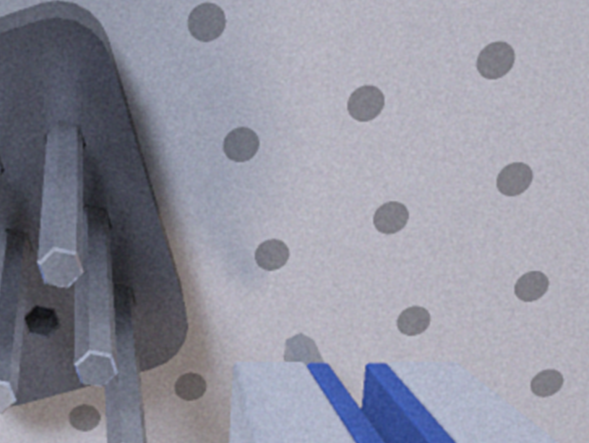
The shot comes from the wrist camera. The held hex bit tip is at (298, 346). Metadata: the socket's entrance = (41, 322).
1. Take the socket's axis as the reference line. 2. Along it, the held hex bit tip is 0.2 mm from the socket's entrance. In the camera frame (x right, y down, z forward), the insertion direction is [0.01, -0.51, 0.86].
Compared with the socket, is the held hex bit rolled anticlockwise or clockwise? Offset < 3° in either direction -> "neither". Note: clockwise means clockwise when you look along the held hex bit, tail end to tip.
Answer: Clockwise
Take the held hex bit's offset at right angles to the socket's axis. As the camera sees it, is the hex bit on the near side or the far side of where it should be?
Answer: the far side
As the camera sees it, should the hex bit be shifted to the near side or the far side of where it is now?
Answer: the near side
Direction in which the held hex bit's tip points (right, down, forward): [-0.02, -0.49, 0.87]
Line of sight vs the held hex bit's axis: 29°
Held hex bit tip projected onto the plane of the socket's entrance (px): (298, 345)
